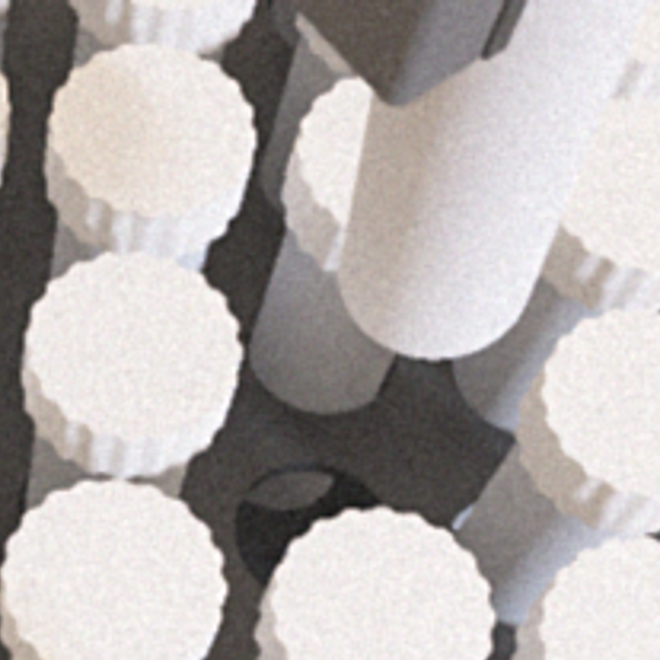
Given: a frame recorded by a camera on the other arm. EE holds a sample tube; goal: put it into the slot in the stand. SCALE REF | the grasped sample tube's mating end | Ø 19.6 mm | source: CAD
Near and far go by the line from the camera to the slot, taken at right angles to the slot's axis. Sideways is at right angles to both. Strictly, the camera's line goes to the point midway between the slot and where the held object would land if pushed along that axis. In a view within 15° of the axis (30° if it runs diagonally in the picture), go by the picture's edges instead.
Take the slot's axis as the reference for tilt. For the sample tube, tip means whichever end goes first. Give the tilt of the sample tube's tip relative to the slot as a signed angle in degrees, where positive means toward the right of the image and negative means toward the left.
+5°
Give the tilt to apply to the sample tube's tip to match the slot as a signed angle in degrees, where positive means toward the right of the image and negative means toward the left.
-5°
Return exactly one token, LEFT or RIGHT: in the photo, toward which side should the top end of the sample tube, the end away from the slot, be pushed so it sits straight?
RIGHT
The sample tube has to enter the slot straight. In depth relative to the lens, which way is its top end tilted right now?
Toward the lens
